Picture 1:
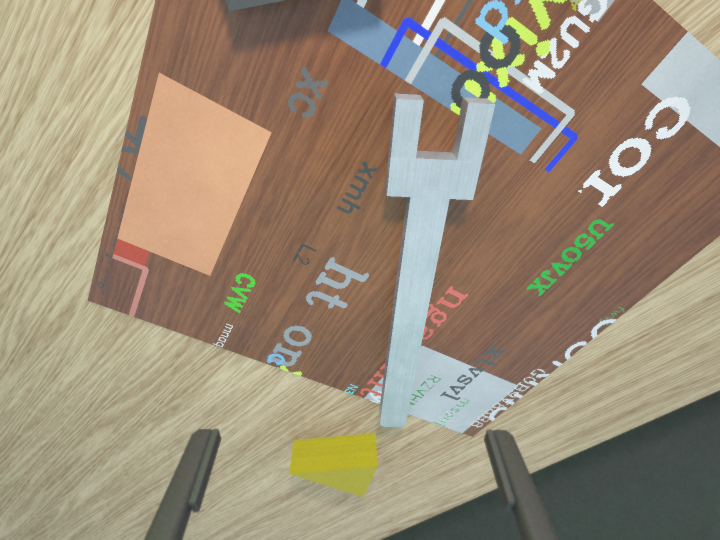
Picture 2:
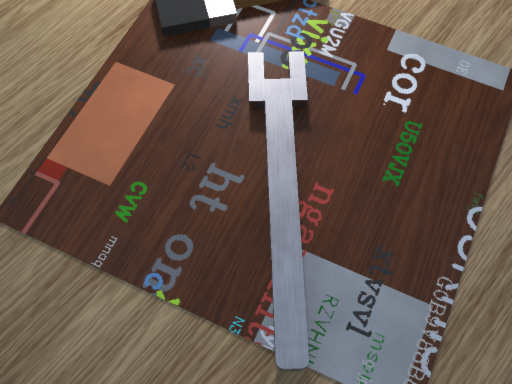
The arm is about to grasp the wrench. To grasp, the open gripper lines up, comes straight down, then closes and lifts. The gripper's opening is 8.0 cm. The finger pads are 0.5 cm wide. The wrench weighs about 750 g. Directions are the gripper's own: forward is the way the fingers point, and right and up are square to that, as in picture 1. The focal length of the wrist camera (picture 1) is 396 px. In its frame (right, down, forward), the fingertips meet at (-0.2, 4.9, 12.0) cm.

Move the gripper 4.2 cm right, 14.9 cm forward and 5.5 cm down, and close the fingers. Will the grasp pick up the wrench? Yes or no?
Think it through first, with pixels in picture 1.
Open fingertips: (357, 284) and (472, 285)
Their height above the table: 0.6 cm
Way in: clear.
The fingers overlap it by 0.8 cm from their tips.
Width at the pads: 2.2 cm
Once gripped, the pads press on it head-on.
Weight: about 750 g
Center of mass: (412, 289), 0.3 cm horizontally from the middle of where it's gripped
The pads can hold that.
Answer: Yes
